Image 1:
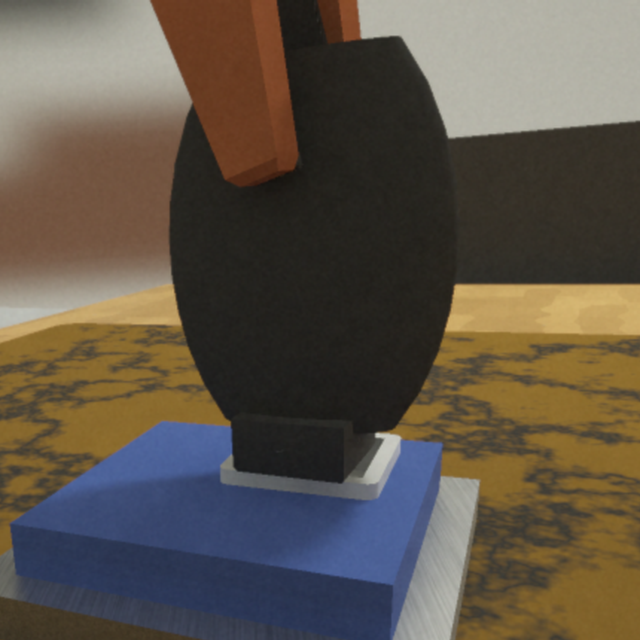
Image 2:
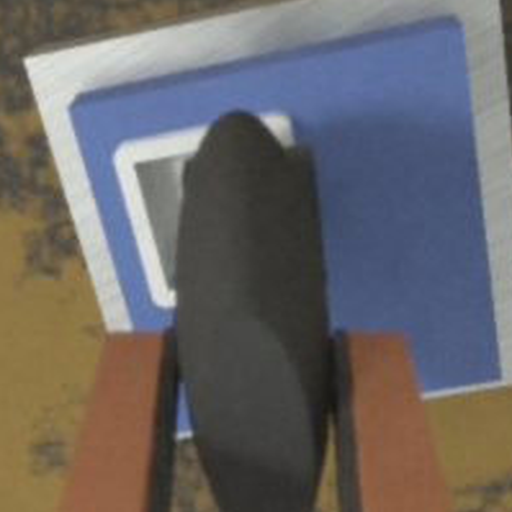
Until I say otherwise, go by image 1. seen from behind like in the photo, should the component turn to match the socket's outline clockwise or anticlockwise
anticlockwise
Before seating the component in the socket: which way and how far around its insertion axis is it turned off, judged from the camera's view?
clockwise 5°
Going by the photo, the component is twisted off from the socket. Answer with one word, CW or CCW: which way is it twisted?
CW
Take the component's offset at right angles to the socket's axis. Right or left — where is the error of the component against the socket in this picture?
Left
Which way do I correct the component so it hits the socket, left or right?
right
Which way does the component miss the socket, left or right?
left
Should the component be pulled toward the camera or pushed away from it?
pushed
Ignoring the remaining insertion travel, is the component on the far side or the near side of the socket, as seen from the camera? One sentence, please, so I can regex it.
It is on the near side.
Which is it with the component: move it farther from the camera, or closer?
Move it farther from the camera, 7 mm.
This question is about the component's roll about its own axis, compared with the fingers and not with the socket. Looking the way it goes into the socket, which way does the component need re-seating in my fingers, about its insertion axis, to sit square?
Clockwise
